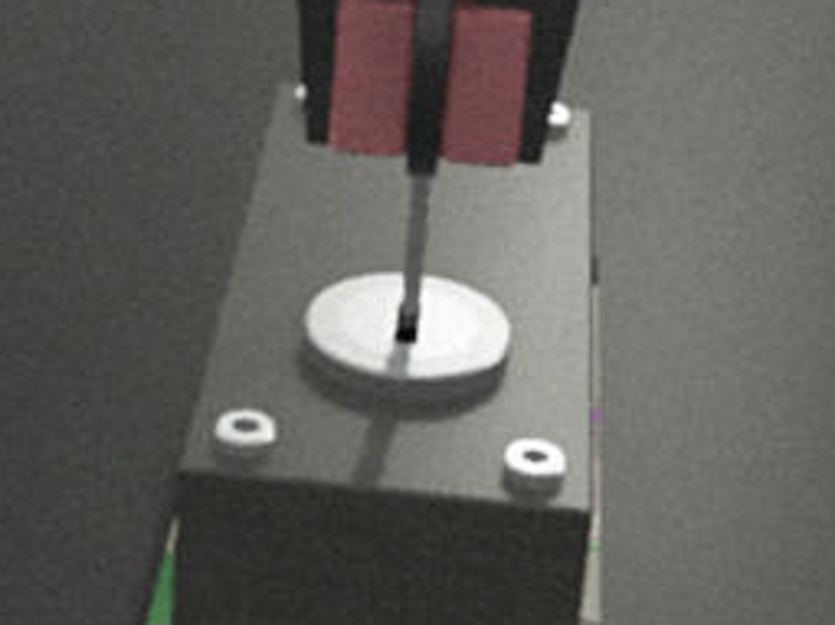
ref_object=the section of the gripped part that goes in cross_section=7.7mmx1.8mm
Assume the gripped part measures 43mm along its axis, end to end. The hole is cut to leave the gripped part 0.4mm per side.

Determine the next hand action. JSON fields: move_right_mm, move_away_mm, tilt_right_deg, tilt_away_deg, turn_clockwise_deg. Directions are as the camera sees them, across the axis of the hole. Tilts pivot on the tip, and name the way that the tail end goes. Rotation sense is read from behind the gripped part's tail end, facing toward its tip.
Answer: {"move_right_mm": -0.2, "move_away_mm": 0.0, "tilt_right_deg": 0, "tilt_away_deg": 0, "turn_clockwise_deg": 0}

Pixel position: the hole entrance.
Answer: (408, 322)

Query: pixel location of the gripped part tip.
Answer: (409, 321)

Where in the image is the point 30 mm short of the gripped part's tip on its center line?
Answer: (434, 42)

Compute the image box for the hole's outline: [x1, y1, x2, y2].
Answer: [392, 300, 423, 345]

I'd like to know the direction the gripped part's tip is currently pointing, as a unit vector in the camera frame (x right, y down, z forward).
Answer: [-0.05, 0.91, 0.42]

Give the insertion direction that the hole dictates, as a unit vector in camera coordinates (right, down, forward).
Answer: [-0.05, 0.91, 0.42]

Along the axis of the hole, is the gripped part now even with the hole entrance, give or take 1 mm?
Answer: Yes

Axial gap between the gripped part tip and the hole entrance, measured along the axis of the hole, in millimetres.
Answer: 0.2 mm

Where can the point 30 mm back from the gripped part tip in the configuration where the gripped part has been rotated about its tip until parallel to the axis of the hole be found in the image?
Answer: (434, 42)

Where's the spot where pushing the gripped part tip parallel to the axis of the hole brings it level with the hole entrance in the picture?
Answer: (409, 322)
